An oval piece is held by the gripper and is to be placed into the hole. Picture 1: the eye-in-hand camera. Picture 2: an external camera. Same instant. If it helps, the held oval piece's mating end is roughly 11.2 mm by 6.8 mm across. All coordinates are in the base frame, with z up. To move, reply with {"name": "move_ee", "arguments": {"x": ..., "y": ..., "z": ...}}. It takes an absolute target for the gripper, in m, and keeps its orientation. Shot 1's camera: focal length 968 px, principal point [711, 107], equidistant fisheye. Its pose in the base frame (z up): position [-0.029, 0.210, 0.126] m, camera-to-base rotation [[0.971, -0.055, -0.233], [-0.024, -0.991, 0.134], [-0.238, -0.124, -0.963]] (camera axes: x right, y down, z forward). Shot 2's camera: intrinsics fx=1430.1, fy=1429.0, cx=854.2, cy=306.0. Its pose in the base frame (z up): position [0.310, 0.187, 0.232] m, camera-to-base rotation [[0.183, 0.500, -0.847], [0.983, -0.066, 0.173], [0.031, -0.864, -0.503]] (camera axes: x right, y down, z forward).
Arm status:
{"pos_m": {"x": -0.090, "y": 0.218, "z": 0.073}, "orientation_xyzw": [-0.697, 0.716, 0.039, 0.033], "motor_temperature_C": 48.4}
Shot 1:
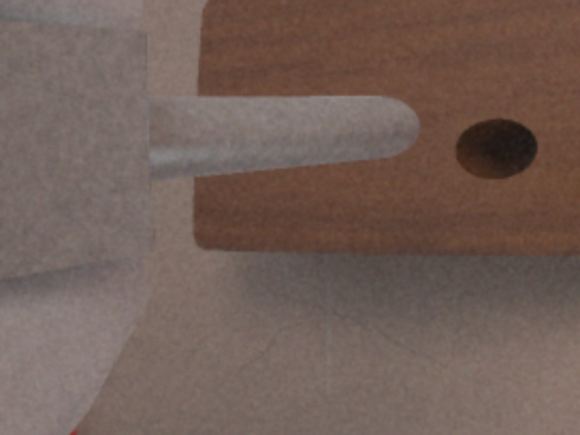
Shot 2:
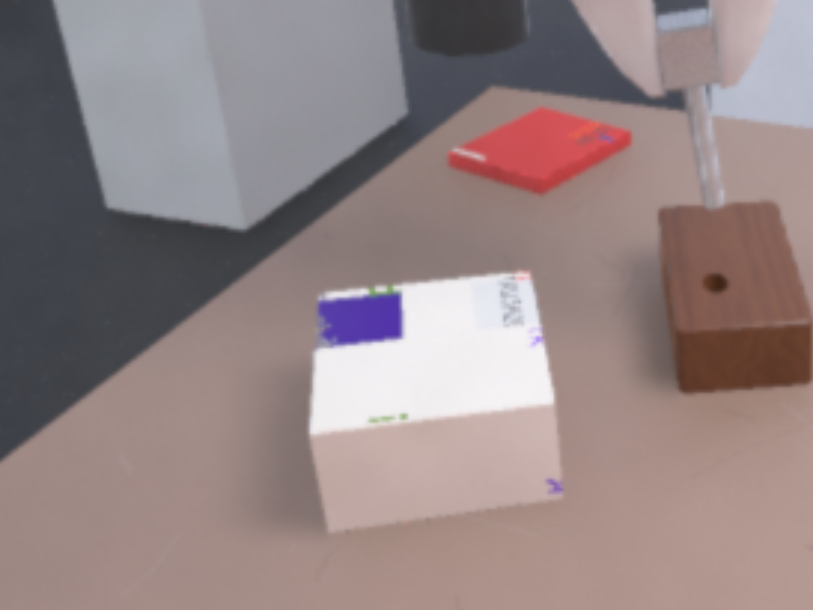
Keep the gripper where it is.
{"name": "move_ee", "arguments": {"x": -0.090, "y": 0.218, "z": 0.073}}
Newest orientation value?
[-0.697, 0.716, 0.039, 0.033]
